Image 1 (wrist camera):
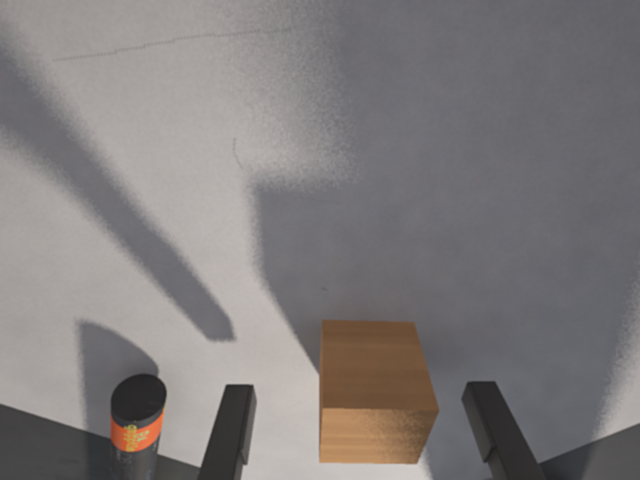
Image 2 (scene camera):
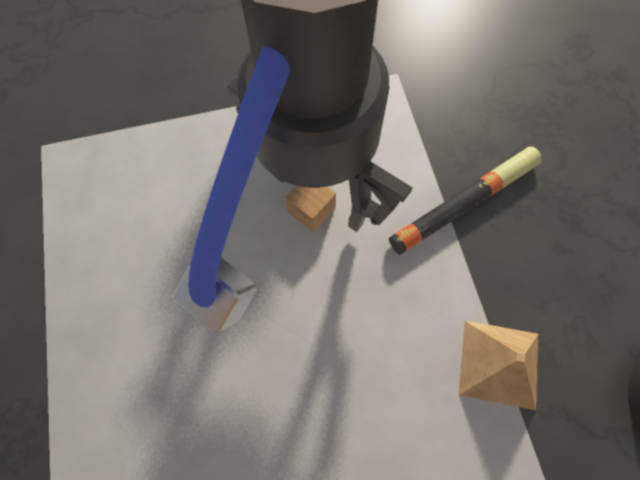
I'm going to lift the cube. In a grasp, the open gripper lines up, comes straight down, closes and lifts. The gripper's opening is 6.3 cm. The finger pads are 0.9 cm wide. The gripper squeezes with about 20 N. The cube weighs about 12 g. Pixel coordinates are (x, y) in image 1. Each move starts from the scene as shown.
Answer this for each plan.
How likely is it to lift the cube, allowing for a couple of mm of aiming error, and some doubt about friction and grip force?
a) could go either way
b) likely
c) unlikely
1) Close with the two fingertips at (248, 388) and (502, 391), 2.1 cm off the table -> b
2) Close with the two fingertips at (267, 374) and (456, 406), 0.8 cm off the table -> b
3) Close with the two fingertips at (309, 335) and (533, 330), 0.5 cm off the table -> c
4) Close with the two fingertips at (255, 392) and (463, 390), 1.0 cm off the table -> b
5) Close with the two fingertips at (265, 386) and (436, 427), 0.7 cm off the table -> c
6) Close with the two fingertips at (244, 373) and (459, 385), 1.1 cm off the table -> b
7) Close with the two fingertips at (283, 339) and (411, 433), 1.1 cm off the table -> a
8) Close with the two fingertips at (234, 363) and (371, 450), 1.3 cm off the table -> c
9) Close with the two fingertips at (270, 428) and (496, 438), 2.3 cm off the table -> b
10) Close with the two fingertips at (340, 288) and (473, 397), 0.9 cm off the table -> c
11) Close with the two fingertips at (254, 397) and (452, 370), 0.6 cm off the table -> b
